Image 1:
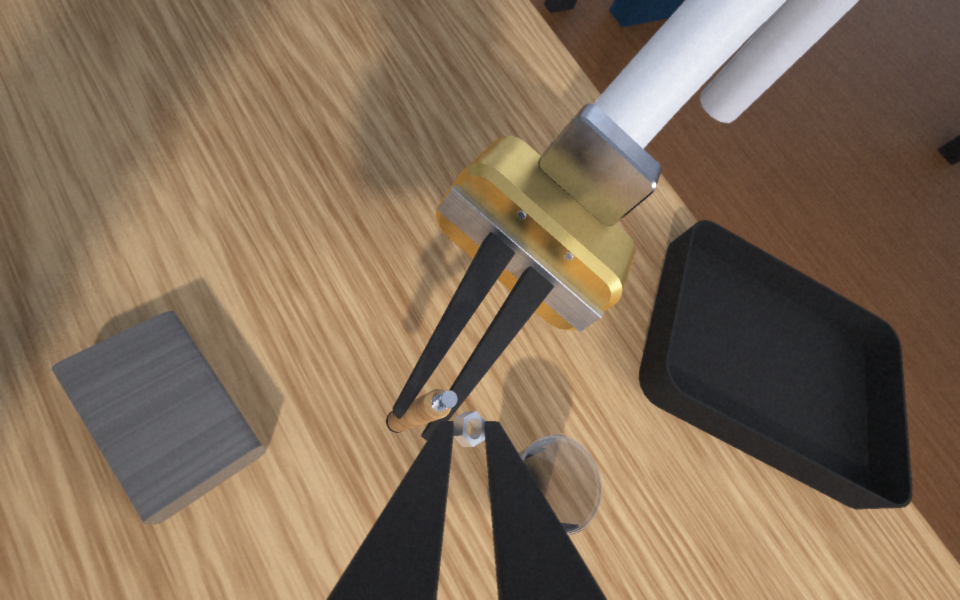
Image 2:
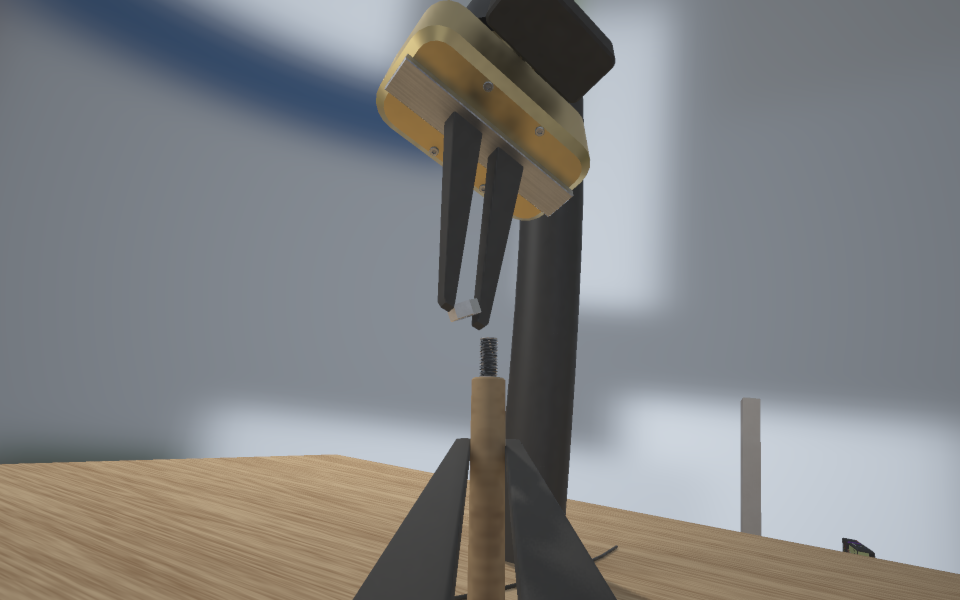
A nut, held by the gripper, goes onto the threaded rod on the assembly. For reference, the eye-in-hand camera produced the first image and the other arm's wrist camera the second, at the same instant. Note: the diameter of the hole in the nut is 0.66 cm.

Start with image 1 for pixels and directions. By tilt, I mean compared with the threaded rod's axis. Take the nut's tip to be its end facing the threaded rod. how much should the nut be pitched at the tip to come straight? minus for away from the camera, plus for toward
-20.1°

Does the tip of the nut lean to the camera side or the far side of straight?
It leans to the camera side, by 20.1°.

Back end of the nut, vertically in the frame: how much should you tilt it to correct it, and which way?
9.1°, up

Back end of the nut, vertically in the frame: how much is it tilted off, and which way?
9.1°, down

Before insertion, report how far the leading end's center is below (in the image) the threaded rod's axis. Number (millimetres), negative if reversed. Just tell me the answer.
10.7
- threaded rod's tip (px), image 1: [449, 398]
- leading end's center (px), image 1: [463, 429]
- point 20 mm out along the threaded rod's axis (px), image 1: [470, 389]
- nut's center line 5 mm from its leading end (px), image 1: [474, 428]
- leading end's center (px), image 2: [466, 317]
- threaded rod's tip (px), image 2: [488, 338]
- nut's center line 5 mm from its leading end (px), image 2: [461, 303]
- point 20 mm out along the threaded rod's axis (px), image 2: [489, 279]
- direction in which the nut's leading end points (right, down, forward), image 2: [0.31, 0.95, -0.07]
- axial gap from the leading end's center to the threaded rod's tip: 8.6 mm
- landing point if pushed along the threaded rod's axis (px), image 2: [465, 342]
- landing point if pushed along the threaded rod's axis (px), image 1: [454, 431]

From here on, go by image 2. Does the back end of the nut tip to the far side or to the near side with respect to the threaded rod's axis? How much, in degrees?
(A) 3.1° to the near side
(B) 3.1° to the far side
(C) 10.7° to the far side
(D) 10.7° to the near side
D

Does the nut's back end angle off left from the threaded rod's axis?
yes

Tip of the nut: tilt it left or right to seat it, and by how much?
Left by 19.3°
